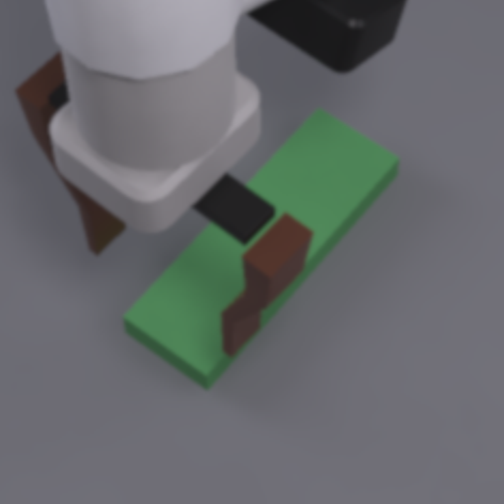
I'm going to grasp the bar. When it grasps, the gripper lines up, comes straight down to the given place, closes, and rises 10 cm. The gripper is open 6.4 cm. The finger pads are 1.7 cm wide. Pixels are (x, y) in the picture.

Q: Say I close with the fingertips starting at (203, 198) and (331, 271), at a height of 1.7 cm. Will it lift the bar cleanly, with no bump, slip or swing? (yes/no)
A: no
